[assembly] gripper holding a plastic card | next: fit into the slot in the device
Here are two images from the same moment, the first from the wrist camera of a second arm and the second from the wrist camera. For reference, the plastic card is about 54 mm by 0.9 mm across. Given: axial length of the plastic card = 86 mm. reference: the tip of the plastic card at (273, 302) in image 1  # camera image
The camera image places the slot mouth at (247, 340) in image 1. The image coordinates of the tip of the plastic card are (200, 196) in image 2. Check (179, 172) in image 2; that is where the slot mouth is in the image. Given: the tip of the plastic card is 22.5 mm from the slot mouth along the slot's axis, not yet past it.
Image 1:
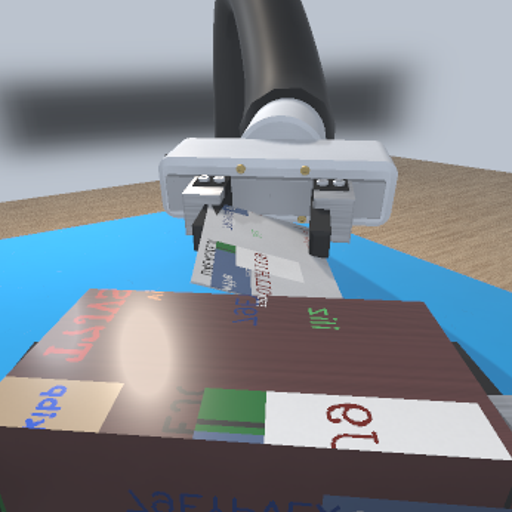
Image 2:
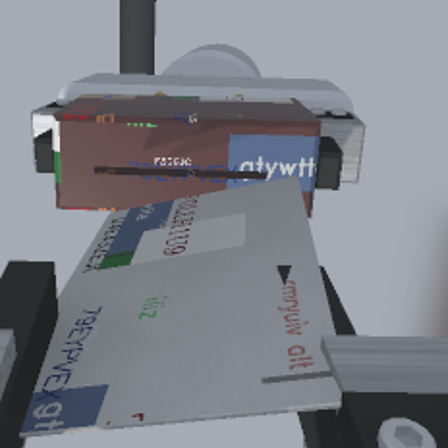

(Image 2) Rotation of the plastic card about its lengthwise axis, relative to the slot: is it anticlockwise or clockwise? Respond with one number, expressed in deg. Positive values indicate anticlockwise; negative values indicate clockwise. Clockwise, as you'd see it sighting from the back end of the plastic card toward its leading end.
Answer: 16
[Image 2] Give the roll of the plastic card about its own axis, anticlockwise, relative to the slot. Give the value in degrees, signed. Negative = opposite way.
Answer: 16
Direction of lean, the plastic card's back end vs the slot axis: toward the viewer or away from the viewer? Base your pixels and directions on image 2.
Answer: away
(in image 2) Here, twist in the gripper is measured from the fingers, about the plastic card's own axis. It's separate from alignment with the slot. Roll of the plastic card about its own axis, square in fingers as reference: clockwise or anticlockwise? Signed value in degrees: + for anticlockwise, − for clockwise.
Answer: 16
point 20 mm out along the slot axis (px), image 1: (252, 305)
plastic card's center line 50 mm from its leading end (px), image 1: (265, 242)
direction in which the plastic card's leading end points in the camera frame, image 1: [-0.01, 0.47, -0.88]
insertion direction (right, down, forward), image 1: [-0.09, 0.42, -0.90]
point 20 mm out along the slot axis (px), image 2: (177, 192)
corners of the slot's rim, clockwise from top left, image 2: (94, 166), (268, 171), (267, 179), (94, 173)
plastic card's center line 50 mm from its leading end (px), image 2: (178, 287)
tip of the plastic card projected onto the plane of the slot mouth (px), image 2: (200, 173)
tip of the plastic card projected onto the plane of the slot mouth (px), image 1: (272, 340)
